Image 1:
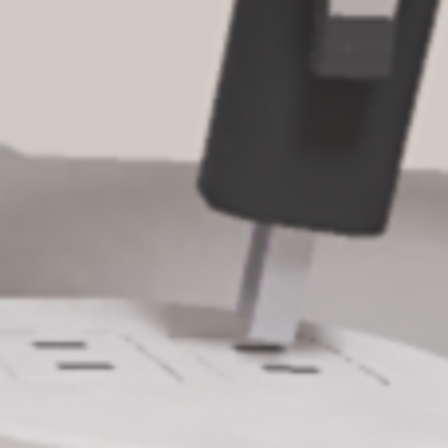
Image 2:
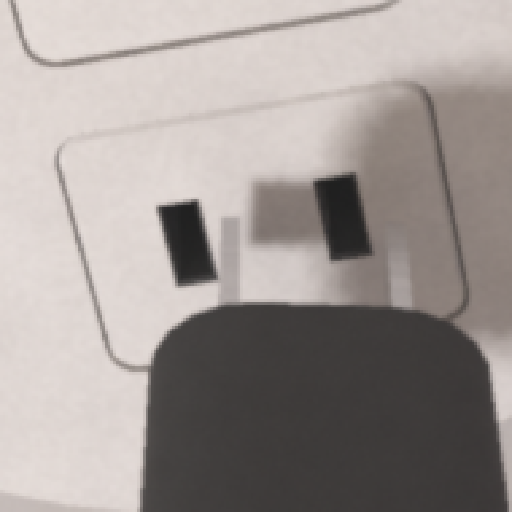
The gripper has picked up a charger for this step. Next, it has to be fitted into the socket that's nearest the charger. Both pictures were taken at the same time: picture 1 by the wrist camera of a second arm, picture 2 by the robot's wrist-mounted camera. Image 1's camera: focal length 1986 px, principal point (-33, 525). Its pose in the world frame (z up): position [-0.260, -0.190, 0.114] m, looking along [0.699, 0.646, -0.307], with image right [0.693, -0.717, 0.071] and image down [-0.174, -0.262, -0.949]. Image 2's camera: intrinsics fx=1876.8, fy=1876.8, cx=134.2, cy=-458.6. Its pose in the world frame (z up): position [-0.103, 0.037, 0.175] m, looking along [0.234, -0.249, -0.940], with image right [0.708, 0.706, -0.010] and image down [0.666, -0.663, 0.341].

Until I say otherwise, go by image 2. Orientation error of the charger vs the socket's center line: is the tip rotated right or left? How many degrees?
3° right
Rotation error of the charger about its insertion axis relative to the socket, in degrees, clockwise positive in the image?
+11
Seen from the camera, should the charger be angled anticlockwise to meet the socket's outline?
Yes
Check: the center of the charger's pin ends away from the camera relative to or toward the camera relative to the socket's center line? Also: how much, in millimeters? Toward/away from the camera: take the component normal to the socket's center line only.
1.2 mm toward
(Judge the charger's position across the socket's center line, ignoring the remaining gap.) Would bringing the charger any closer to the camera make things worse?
Yes
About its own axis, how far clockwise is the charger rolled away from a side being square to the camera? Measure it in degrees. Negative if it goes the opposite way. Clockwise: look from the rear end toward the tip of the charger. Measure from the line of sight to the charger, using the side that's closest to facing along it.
2
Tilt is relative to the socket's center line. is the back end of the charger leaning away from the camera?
yes
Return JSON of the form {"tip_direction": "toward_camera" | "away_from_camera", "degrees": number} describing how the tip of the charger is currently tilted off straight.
{"tip_direction": "toward_camera", "degrees": 5}
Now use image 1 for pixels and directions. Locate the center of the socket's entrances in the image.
(274, 358)
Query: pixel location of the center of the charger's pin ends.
(262, 329)
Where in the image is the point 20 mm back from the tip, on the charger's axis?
(292, 195)
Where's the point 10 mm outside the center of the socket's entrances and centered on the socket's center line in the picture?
(282, 290)
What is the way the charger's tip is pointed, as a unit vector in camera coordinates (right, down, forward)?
[-0.16, 0.92, 0.35]
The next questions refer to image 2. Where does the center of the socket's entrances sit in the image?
(265, 230)
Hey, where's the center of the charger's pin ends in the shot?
(311, 245)
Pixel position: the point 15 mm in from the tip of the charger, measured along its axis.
(316, 406)
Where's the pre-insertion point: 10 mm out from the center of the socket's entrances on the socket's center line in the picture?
(272, 321)
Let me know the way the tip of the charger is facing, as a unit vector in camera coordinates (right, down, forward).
[0.06, -0.42, 0.90]
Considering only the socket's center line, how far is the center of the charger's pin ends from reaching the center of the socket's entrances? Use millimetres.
3.5 mm
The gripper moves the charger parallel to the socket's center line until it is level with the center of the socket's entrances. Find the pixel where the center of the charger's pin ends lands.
(308, 215)
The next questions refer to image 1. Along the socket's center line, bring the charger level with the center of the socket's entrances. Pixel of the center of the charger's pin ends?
(259, 352)
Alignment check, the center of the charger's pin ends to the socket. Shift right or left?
Right
